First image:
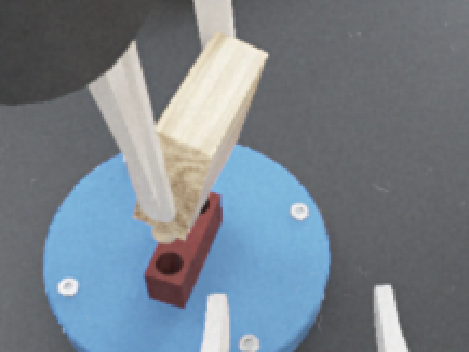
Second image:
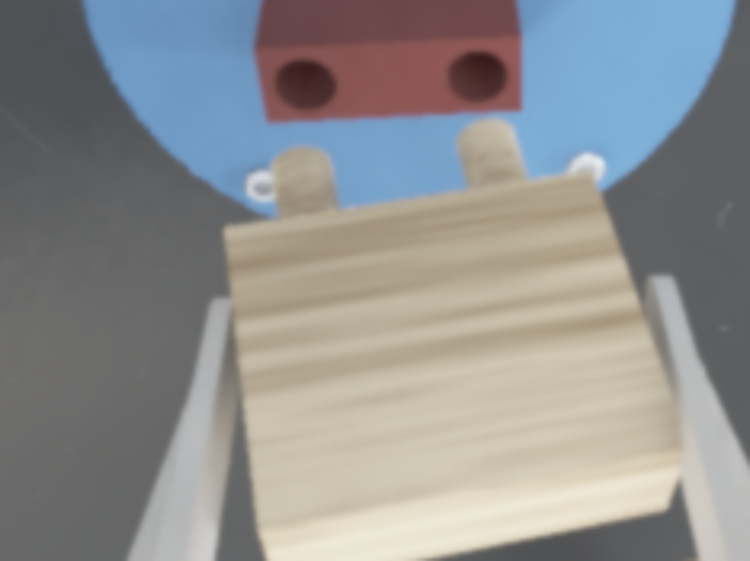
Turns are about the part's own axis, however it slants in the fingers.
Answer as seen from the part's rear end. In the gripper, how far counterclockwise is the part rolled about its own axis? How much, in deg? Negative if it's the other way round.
-2
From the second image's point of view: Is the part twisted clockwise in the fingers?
yes
